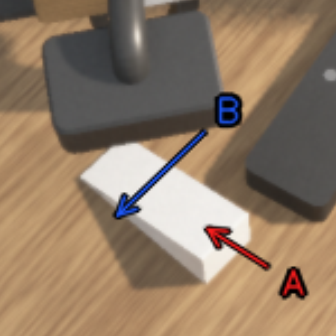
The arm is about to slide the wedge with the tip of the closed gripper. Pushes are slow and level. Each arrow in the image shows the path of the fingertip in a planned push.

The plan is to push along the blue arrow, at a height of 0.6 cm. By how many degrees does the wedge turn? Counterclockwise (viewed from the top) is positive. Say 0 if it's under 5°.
51
